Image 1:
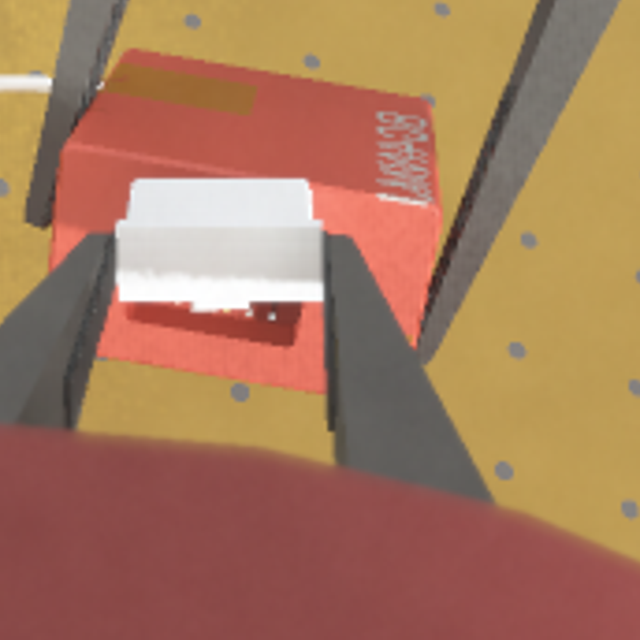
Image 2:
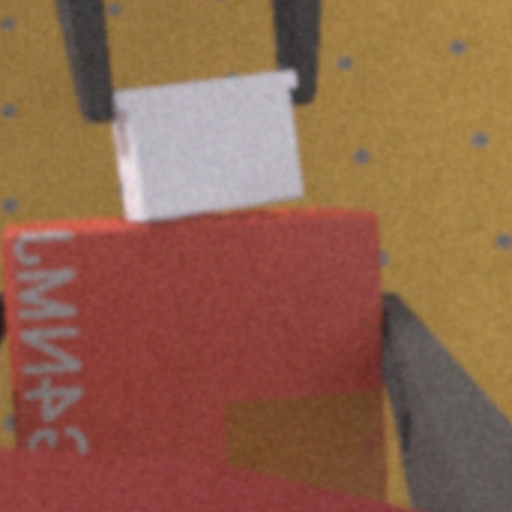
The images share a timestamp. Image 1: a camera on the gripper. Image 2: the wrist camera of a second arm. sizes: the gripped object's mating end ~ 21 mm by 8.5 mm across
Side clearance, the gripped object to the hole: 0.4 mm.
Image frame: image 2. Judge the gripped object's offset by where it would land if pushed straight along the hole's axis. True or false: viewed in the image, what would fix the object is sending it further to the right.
False
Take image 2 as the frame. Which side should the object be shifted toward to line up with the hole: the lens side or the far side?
the far side
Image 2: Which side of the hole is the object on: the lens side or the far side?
the lens side
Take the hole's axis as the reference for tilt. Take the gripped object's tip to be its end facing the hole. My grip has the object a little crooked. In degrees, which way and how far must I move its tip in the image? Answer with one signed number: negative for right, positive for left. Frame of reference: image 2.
6°
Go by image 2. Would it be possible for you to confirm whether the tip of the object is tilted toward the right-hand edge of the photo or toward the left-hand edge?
It is tilted toward the right-hand edge.
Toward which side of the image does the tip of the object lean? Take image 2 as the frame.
Right
